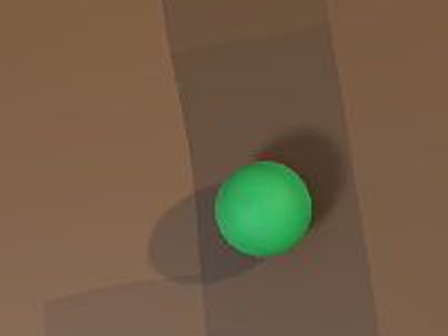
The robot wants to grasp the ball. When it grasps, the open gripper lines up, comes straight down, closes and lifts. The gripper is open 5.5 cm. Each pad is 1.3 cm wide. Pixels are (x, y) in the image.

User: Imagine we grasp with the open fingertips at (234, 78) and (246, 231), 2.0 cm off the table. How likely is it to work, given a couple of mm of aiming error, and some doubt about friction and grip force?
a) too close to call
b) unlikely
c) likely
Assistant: b
